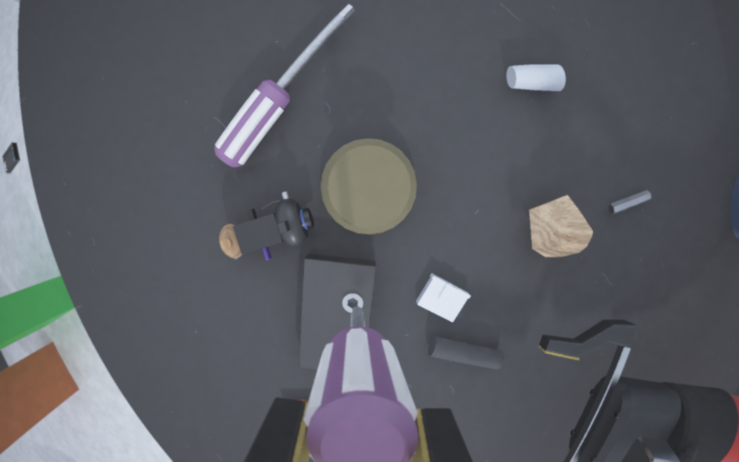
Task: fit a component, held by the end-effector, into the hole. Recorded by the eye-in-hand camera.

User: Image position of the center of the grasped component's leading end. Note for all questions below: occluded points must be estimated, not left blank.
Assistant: [357, 311]

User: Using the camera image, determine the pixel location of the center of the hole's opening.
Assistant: [352, 303]

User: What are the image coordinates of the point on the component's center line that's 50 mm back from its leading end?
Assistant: [358, 337]

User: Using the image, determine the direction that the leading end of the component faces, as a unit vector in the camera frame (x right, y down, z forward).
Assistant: [-0.06, 0.05, 1.00]

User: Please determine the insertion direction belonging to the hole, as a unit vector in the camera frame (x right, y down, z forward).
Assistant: [-0.03, -0.11, 0.99]

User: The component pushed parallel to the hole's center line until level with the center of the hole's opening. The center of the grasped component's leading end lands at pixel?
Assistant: [358, 297]

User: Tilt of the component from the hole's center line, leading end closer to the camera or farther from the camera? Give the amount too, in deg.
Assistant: farther, 9.4 degrees

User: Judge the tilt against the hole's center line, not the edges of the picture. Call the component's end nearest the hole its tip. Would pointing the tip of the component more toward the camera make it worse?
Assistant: No

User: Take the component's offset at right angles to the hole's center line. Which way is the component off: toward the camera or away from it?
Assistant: Toward the camera, 4.2 mm.

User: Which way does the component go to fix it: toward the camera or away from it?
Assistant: Away from the camera, 4.2 mm.

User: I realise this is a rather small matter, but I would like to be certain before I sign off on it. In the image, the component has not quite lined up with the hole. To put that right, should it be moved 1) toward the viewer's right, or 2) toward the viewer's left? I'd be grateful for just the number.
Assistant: 2

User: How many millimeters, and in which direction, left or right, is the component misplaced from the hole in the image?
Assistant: 3.0 mm, right

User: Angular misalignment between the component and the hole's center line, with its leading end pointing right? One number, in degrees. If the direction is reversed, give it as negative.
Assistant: -0.8

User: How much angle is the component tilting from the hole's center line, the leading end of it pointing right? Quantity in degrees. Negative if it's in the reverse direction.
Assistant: -0.8

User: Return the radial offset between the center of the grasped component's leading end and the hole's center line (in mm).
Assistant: 5.2 mm
